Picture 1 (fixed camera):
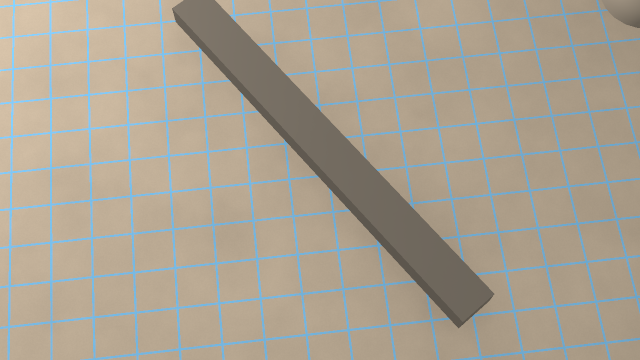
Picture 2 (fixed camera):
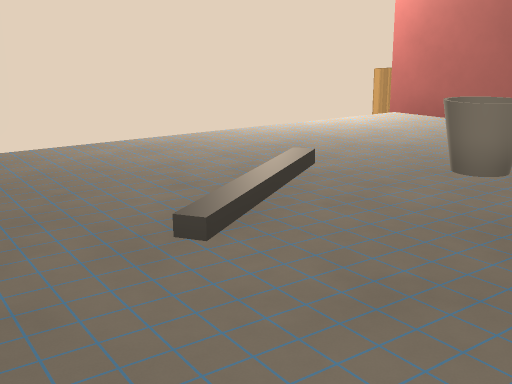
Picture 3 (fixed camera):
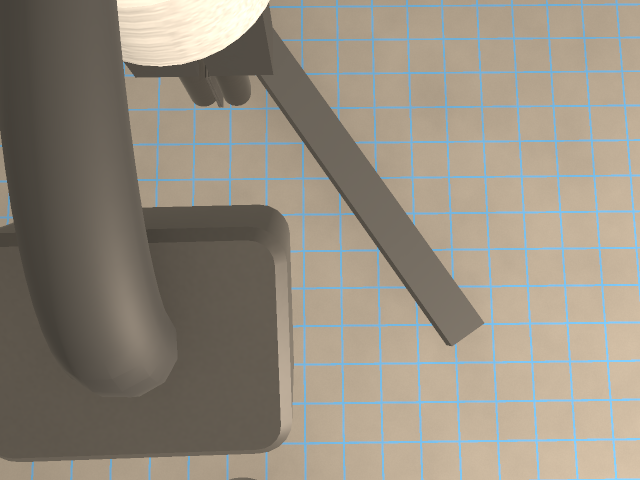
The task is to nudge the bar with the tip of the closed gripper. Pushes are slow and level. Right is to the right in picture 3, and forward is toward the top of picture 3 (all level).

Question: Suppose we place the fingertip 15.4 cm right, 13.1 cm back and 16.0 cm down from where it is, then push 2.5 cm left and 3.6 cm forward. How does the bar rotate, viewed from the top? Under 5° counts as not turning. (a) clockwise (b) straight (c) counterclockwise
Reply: b
